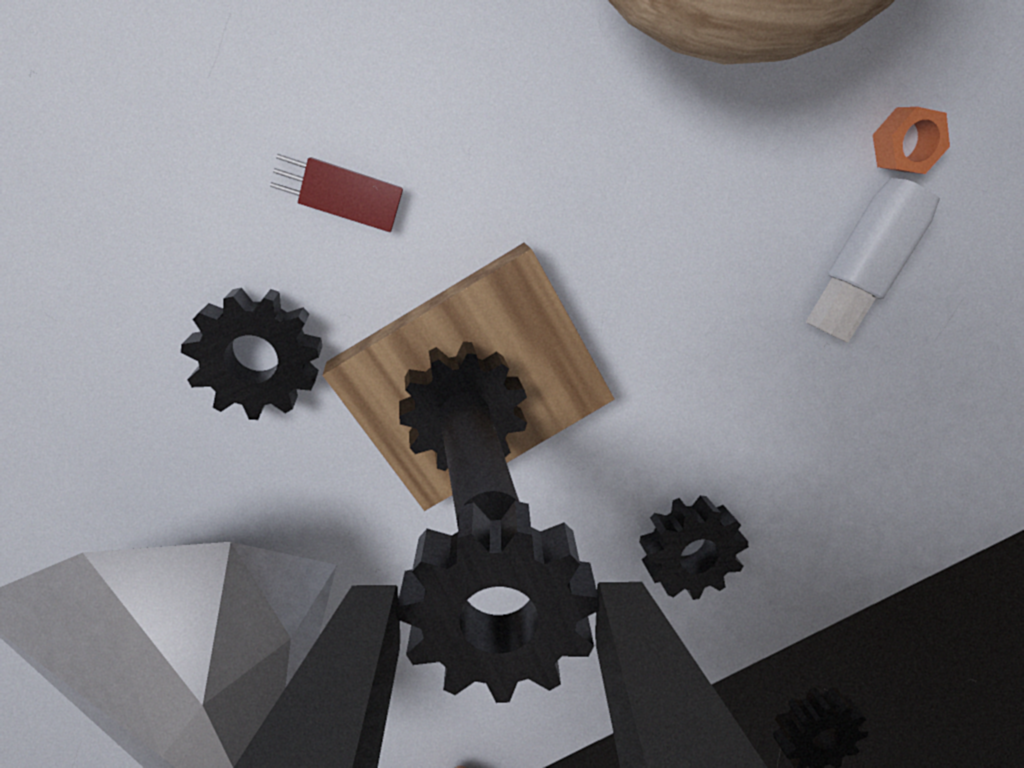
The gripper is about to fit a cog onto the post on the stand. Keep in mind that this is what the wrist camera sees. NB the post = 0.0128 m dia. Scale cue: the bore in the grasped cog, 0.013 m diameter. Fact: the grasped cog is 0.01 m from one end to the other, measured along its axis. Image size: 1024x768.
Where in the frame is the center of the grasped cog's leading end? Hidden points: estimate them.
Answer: (498, 583)
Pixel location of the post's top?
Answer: (490, 520)
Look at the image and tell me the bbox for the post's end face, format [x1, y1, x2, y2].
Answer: [457, 491, 523, 549]
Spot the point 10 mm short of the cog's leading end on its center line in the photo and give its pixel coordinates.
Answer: (498, 619)
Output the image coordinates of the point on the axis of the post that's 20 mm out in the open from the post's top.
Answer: (506, 586)
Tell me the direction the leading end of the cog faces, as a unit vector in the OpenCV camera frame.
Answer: [-0.03, -0.31, 0.95]
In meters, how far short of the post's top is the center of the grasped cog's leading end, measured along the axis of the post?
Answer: 0.0105 m
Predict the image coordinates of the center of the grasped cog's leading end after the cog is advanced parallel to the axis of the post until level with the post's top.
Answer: (490, 550)
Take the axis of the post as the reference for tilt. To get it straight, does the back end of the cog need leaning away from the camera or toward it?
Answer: Away from the camera
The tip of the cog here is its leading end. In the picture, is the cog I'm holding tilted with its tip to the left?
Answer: No
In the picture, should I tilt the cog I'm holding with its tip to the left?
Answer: Yes
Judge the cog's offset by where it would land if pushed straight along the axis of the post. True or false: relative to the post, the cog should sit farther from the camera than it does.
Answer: False
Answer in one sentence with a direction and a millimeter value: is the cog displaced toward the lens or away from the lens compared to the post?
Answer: It is displaced 6.5 mm away from the lens.
